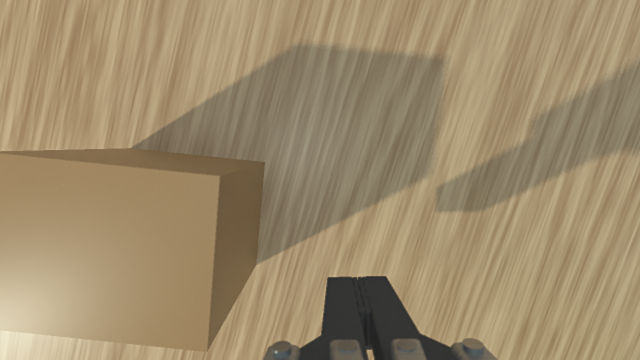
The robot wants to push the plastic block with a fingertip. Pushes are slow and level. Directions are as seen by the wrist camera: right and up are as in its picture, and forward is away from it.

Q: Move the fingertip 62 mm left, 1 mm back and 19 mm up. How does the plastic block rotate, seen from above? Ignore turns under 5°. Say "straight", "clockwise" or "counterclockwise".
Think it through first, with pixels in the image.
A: The push goes from (357, 292) to (190, 243).
In the image, it goes mostly left.
The center of mass is at (159, 224). Projected to the push's height, it's at (147, 230).
The push's line passes through the center of mass.
Pushing left, through the center of mass, slides it with almost no turn.
Answer: straight

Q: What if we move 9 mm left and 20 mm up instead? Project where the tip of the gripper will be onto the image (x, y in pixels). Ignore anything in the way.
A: (332, 238)
